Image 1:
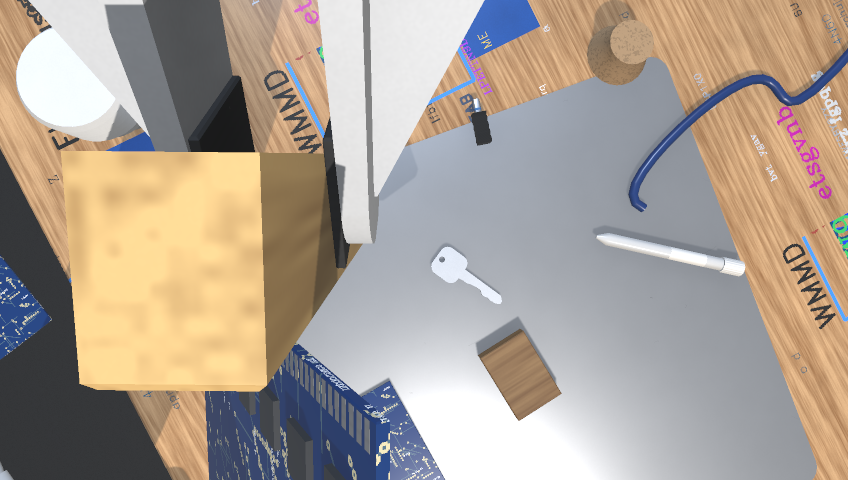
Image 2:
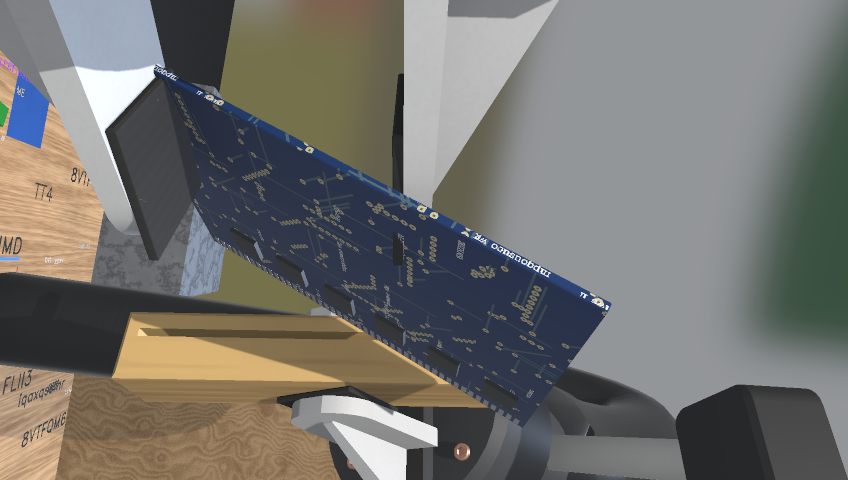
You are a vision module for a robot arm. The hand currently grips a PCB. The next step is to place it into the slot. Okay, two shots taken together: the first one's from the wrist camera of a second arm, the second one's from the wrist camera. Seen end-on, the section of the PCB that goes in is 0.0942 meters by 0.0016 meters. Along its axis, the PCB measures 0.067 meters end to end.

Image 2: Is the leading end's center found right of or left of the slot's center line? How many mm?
Right, 9.0 mm
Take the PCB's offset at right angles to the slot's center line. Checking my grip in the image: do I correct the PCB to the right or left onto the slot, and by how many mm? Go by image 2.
Left, 9.0 mm
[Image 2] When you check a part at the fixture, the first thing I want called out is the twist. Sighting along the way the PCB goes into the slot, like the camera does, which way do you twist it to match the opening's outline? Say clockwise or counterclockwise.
counterclockwise
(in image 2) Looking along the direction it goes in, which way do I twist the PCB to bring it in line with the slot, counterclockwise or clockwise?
Twist it 31° counterclockwise.
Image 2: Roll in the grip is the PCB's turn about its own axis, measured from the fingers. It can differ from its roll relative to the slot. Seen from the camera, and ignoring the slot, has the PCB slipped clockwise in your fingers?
Yes
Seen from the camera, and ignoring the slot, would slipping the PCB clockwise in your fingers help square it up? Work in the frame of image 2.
No
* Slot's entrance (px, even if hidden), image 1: (278, 279)
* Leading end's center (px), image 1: (255, 310)
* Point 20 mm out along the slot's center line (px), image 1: (281, 383)
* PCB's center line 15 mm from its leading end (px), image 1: (258, 395)
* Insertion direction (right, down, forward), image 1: [0.01, -0.99, -0.15]
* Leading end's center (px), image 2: (357, 324)
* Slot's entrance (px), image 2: (323, 335)
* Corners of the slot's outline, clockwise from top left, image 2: (146, 328), (499, 334), (500, 342), (144, 335)
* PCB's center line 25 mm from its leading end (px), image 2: (349, 280)
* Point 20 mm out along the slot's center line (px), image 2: (312, 302)
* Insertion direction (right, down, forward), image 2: [-0.02, 0.51, 0.86]
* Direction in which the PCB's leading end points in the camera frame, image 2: [-0.02, 0.51, 0.86]
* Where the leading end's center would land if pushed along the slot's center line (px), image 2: (358, 329)
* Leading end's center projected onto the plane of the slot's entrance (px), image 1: (254, 290)
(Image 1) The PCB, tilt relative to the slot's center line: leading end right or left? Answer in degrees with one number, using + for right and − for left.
0
